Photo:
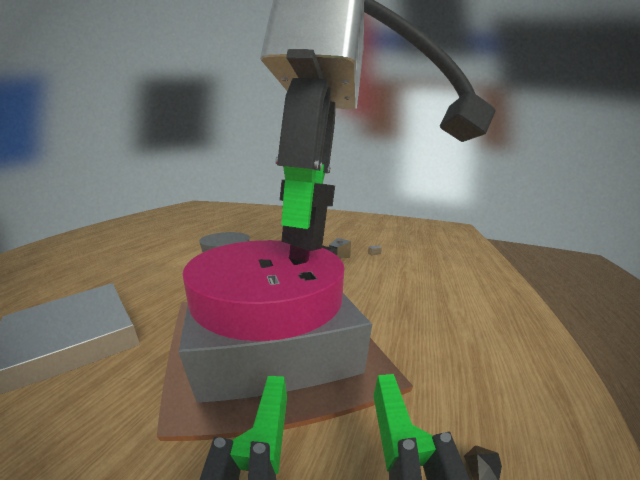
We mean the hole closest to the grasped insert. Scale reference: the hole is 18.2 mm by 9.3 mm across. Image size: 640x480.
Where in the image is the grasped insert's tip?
[299, 259]

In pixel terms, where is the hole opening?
[296, 260]

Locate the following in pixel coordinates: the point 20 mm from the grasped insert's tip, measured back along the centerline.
[302, 233]

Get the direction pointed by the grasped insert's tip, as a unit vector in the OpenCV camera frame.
[-0.12, 0.97, 0.23]

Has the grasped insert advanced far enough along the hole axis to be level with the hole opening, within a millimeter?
yes

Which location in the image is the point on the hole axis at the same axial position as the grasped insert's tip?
[296, 259]

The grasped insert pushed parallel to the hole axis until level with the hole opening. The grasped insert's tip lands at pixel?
[299, 260]

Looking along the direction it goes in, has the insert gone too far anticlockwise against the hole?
Yes

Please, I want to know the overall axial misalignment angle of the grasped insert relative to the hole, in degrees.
6°
